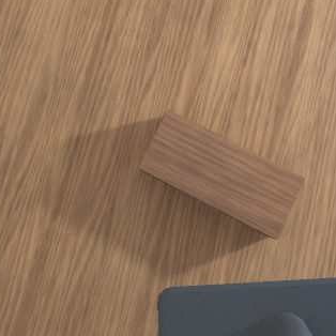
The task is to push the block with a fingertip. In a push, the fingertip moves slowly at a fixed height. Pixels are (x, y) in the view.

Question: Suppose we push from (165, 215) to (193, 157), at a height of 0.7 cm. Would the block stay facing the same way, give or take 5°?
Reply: No.
